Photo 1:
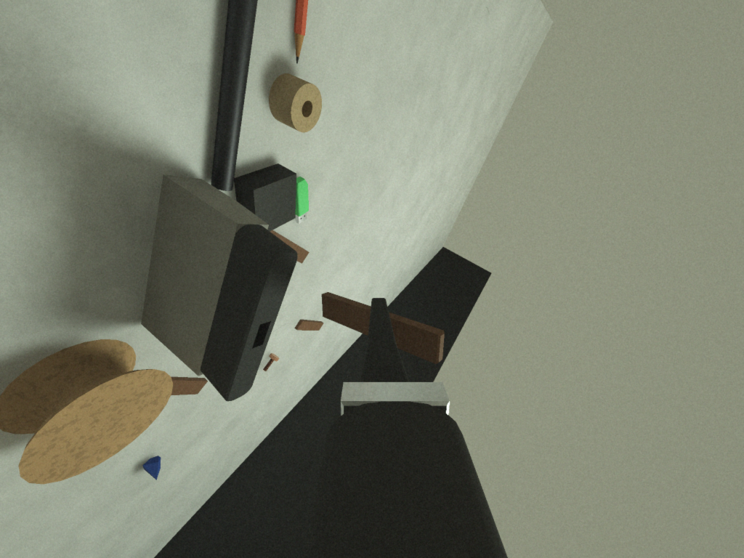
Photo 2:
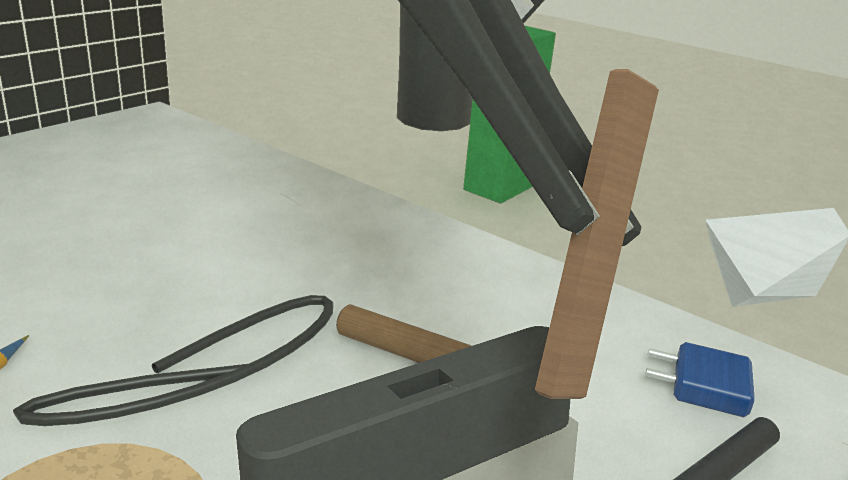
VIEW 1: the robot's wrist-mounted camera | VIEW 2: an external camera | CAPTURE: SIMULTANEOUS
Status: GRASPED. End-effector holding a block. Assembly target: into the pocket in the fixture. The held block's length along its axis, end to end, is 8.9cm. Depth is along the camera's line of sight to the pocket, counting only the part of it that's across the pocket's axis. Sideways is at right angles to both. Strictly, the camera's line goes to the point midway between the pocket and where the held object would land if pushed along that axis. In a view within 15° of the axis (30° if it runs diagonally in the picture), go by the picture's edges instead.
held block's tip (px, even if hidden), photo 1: [324, 304]
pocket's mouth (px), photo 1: [261, 334]
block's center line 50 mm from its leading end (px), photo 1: [380, 325]
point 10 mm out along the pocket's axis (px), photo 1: [271, 344]
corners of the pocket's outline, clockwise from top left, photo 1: [260, 324], [271, 321], [262, 344], [251, 348]
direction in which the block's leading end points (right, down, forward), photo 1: [-0.75, -0.19, 0.63]
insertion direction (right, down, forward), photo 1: [-0.76, -0.53, 0.38]
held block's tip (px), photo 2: [560, 396]
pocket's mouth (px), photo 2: [420, 383]
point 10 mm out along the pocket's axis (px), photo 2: [420, 354]
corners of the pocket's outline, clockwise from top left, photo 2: [386, 385], [439, 368], [454, 380], [400, 398]
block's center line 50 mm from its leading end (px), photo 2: [602, 217]
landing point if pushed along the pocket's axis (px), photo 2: [557, 425]
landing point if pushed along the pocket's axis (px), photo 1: [315, 296]
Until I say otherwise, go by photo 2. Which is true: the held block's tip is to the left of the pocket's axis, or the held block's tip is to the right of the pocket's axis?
right
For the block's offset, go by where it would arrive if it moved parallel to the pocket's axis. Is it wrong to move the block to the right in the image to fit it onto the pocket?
Yes
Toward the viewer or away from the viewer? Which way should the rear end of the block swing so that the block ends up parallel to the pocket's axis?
toward
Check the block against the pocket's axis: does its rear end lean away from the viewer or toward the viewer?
away
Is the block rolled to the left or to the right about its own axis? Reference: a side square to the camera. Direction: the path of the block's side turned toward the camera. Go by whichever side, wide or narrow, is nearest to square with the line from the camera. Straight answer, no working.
left
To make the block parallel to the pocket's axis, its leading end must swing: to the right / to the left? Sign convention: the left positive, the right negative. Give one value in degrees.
-11
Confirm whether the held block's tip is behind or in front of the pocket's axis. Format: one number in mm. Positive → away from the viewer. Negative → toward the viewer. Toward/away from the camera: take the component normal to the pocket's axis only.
-17
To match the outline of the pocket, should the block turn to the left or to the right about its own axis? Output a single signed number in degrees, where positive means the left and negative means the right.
9
